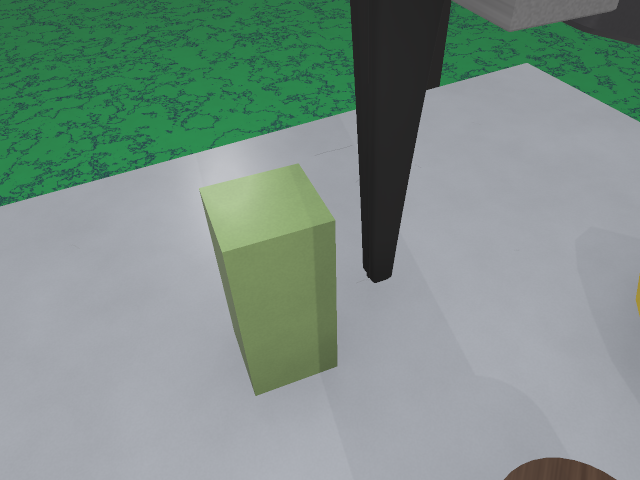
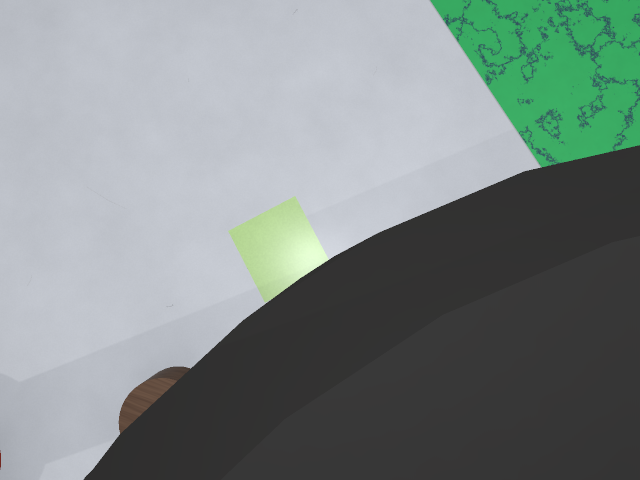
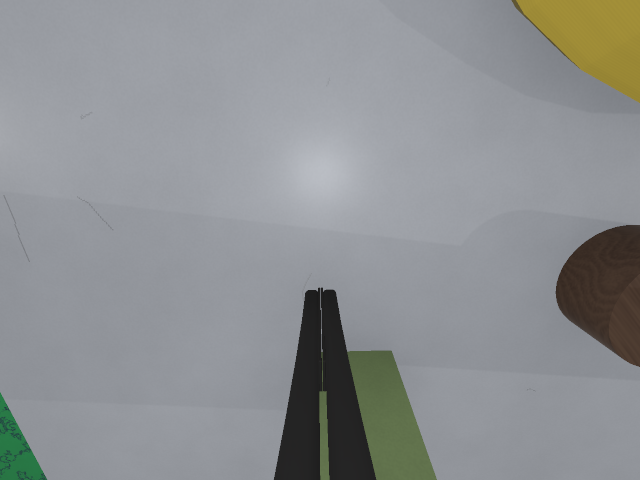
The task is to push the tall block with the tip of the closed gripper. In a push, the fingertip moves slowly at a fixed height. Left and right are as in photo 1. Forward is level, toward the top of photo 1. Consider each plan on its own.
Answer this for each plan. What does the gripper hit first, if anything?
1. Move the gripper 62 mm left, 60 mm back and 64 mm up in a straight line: The tall block
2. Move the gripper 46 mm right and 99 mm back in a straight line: The cylinder
